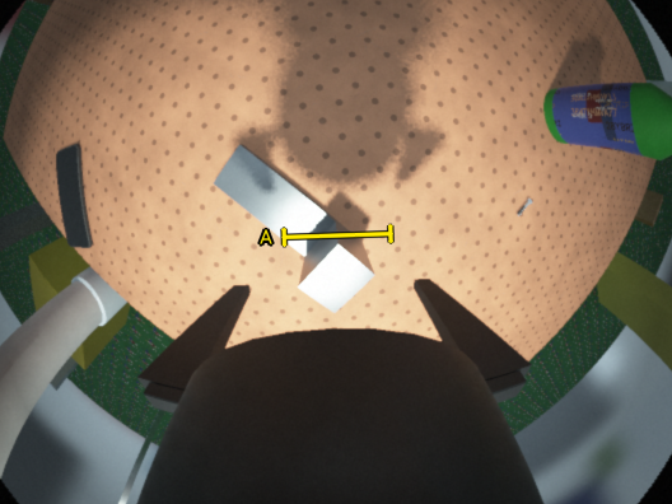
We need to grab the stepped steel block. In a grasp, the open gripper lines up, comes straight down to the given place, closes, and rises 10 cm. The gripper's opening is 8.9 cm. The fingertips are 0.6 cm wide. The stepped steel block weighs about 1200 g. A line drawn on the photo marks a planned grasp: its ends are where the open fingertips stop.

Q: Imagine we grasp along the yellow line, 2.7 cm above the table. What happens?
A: It slips out as the fingers close.
